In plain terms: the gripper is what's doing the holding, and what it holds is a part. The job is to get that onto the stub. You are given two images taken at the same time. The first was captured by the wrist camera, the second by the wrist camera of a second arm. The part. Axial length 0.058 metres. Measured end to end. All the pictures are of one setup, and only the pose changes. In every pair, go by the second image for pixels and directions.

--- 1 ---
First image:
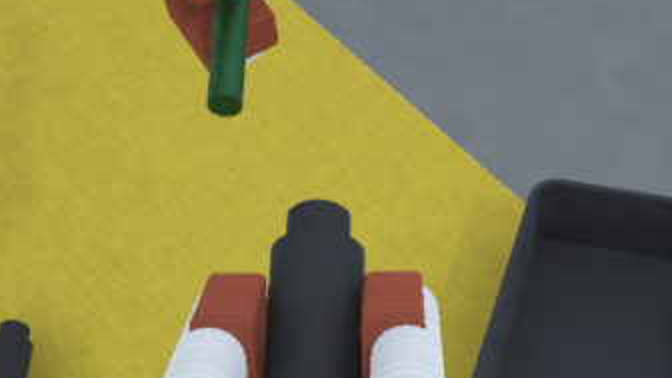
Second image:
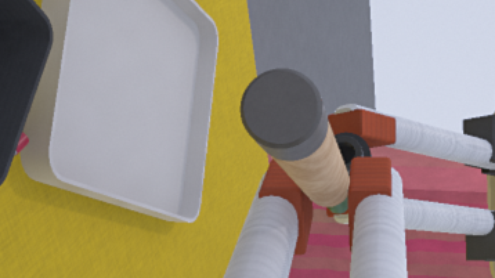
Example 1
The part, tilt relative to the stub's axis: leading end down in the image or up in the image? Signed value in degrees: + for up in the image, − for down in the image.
0.0
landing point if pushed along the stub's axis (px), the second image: (338, 137)
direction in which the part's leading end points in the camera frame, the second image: [-0.03, -0.12, -0.99]
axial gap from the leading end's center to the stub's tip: 2.60 cm

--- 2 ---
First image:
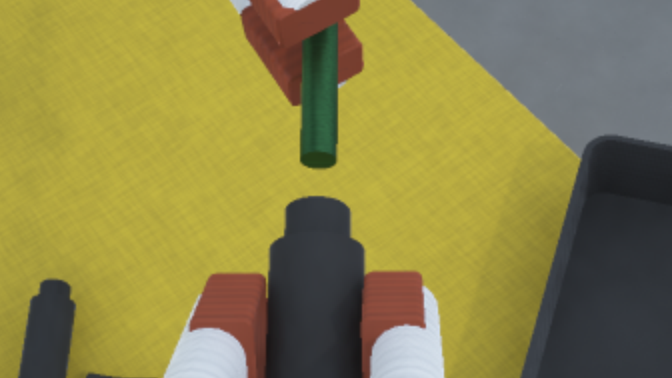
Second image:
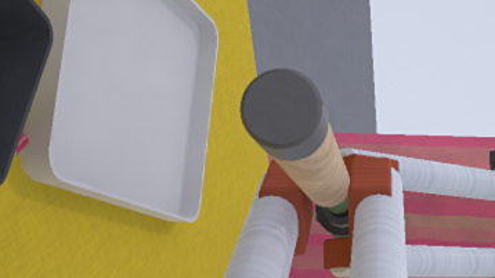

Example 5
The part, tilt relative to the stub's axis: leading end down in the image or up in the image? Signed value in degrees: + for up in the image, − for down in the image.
0.0
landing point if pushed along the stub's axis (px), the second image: (338, 201)
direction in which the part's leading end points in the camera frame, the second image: [-0.01, -0.12, -0.99]
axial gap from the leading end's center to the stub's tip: 1.02 cm

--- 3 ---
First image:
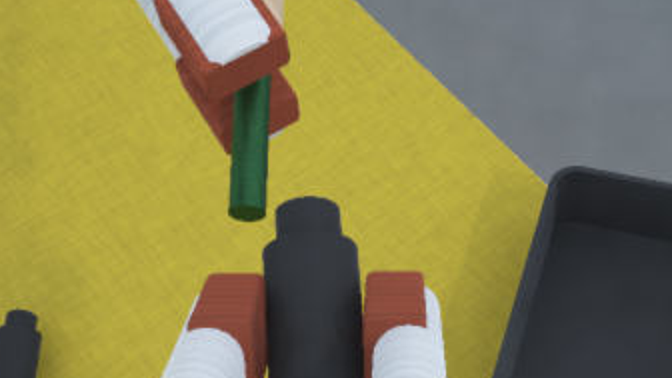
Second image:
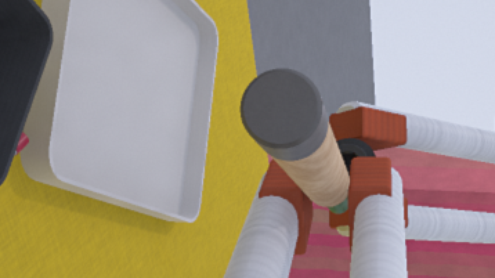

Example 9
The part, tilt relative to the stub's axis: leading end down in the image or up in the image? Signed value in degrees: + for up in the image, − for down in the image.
-4.4
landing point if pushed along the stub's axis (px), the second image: (347, 163)
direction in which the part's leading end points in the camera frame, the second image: [0.00, -0.05, -1.00]
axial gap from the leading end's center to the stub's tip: 0.09 cm

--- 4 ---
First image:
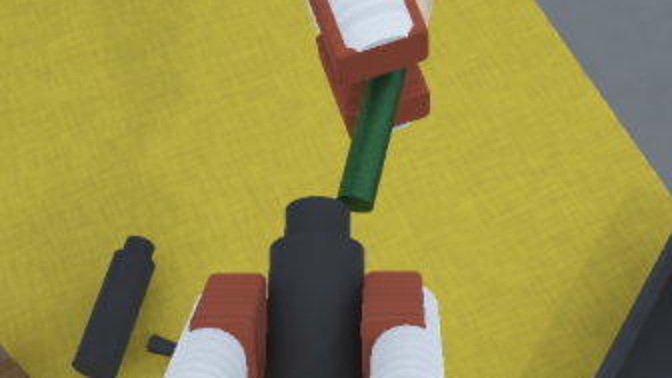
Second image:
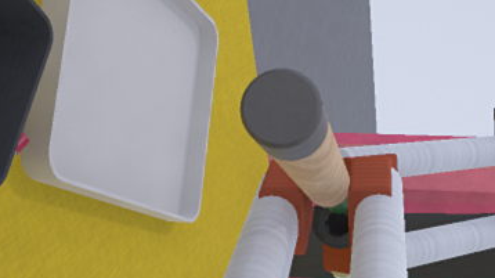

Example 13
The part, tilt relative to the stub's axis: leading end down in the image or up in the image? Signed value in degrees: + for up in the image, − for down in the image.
-12.8
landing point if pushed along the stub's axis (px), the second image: (337, 224)
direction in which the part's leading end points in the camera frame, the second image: [-0.02, 0.10, -0.99]
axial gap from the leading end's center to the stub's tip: 0.21 cm

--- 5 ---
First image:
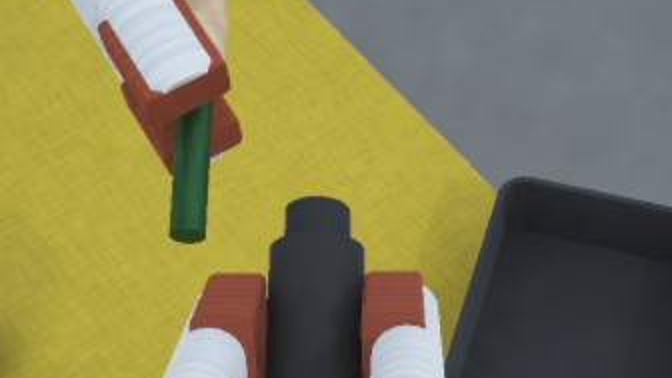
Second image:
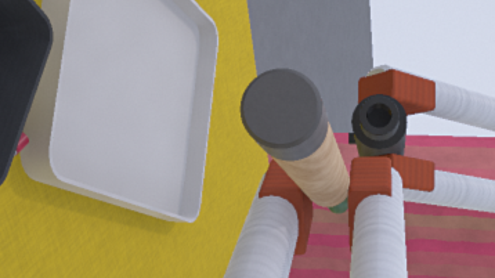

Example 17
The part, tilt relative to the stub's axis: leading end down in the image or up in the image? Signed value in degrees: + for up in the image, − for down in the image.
0.0
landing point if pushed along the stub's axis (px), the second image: (379, 115)
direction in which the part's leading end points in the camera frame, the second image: [-0.01, -0.12, -0.99]
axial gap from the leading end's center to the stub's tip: 0.01 cm
